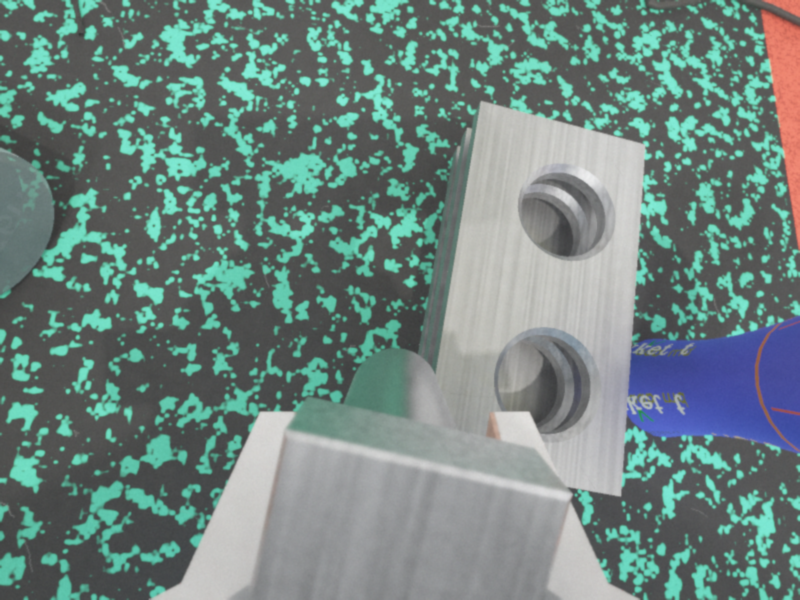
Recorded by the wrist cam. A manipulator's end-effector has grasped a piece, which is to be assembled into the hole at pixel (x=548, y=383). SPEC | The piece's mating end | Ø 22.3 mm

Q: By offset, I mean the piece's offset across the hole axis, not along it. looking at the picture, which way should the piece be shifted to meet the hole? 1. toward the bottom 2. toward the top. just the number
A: 2
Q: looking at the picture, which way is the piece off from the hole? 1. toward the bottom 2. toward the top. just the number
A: 1
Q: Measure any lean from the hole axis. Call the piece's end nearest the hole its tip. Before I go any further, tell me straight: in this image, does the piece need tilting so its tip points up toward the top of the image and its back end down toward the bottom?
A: No
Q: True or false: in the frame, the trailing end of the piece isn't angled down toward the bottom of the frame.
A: False
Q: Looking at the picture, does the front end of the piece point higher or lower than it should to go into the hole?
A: higher
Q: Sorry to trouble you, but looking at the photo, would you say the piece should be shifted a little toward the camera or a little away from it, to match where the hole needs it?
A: away
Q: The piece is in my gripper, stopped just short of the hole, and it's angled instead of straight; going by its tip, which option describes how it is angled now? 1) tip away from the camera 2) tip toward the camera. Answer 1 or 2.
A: 1
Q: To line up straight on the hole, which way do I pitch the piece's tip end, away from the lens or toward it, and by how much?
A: Toward the lens, 8°
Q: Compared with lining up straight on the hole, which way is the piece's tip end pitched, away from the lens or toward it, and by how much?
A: Away from the lens, 8°
